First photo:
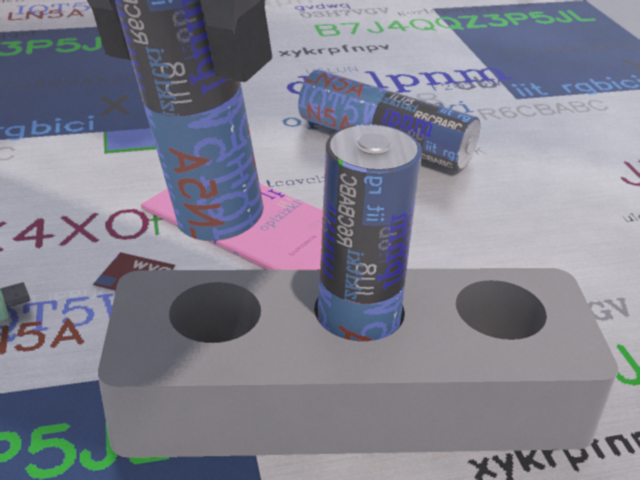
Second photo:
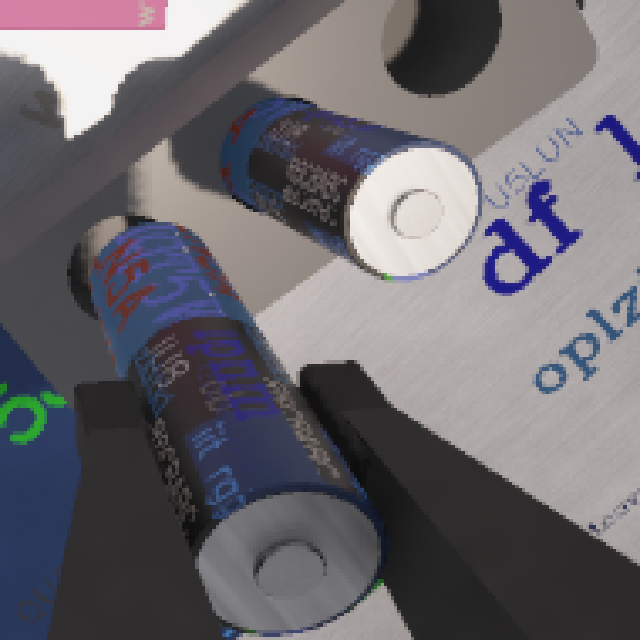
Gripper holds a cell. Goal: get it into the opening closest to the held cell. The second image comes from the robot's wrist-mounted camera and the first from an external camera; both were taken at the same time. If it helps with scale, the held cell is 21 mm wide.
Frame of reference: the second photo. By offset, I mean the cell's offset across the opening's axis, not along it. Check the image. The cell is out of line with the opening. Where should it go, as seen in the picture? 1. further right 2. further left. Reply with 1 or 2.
1
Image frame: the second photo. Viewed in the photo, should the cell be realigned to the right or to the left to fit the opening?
Right
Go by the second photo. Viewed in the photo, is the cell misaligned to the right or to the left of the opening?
Left
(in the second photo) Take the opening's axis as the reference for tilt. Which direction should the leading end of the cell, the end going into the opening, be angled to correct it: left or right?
left
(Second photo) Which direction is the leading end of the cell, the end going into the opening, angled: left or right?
right
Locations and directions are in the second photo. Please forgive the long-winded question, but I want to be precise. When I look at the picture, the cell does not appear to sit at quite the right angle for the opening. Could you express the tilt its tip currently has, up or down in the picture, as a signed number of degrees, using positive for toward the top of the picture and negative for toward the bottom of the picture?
+7.9°
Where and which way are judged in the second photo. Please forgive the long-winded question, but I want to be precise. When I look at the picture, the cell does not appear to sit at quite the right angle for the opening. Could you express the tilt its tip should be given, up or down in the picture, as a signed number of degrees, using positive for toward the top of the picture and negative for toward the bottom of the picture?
-7.9°
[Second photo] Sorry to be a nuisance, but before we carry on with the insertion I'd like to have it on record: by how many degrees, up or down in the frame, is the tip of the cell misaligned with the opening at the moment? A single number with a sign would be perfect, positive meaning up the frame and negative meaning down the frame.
+7.9°
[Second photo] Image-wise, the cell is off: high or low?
High
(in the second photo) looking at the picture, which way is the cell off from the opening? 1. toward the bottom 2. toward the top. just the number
2
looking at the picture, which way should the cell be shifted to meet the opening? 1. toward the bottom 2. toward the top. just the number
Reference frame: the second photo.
1
